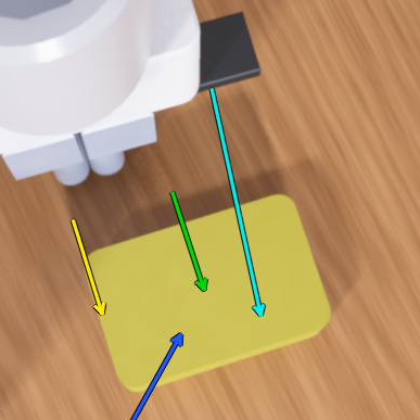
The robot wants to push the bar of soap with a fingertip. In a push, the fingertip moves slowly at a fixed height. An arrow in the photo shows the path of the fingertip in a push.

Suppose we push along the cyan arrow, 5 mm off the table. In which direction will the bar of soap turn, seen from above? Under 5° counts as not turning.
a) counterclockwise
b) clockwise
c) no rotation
b
